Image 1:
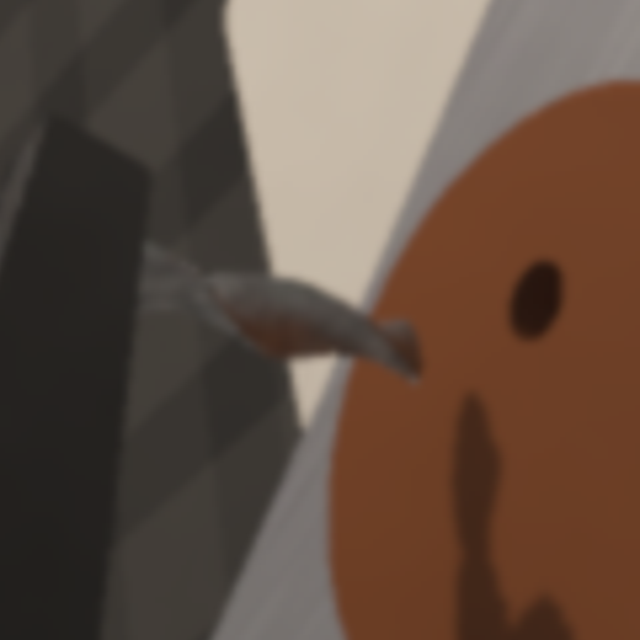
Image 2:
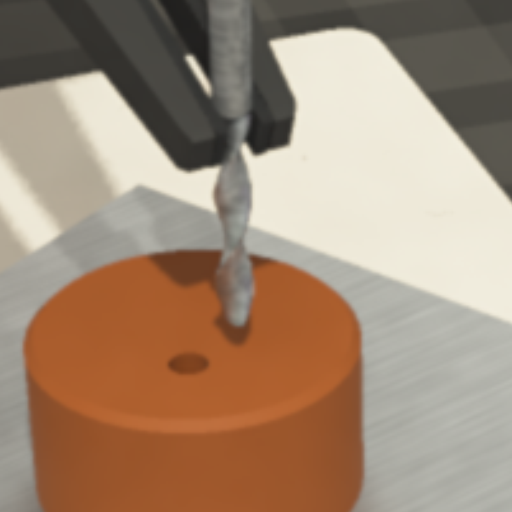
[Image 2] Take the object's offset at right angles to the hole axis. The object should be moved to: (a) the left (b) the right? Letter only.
a
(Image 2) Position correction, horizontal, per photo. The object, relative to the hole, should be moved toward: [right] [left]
Left
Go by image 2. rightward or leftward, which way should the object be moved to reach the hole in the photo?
leftward
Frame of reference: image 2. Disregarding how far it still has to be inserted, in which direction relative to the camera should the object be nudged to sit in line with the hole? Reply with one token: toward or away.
toward
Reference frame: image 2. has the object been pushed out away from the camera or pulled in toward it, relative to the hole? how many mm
pushed out away from the camera, 3.0 mm
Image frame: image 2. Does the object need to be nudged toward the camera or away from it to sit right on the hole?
Toward it
